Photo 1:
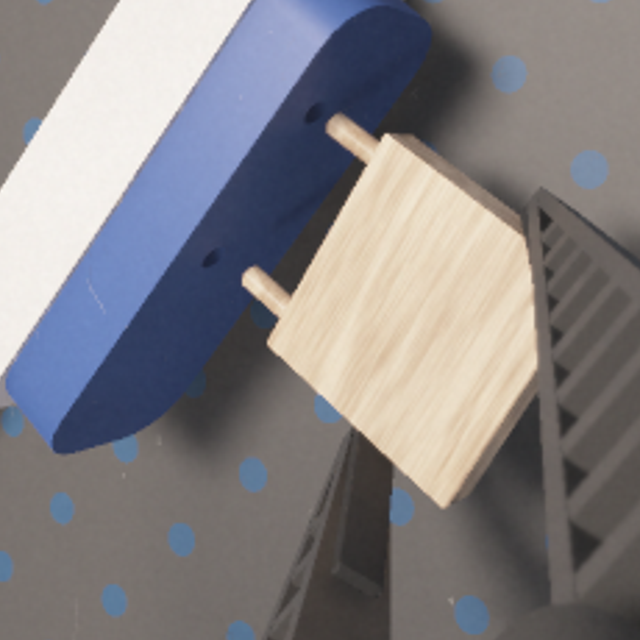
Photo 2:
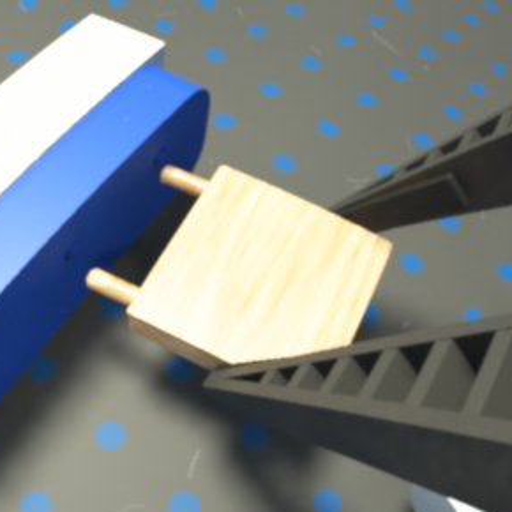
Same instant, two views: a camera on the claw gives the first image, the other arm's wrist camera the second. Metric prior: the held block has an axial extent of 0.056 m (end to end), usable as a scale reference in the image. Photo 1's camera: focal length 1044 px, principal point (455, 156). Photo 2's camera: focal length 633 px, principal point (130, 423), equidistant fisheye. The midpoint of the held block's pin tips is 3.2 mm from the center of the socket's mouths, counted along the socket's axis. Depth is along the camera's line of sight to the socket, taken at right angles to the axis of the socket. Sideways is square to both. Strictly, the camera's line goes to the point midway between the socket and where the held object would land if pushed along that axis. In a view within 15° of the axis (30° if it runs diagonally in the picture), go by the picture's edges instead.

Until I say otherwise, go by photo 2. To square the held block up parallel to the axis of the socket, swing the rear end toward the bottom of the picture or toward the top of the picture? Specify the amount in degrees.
6.0° down
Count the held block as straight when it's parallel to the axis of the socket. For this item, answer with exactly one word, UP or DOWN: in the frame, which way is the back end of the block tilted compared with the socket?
UP
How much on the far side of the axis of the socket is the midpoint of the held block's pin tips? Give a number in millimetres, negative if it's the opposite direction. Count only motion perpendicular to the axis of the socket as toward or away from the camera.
+4.4
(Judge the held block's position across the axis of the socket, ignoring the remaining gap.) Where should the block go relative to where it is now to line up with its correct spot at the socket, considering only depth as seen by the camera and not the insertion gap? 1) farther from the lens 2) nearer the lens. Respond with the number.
2
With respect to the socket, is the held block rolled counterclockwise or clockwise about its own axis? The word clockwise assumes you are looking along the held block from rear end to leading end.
counterclockwise
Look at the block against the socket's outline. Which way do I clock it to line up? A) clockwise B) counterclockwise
A
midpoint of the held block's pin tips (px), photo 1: (290, 199)
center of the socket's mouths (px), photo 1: (263, 186)
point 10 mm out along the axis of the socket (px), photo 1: (299, 222)
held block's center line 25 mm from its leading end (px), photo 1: (387, 280)
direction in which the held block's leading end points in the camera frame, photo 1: [-0.73, -0.55, 0.40]
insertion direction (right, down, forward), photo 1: [-0.70, -0.63, 0.34]
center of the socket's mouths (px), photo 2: (117, 200)
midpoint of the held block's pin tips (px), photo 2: (128, 221)
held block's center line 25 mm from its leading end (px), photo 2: (226, 265)
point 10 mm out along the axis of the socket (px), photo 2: (154, 221)
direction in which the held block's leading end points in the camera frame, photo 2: [-0.87, -0.46, 0.19]
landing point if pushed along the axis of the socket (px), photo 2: (117, 215)
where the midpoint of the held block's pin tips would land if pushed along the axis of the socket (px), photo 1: (279, 188)
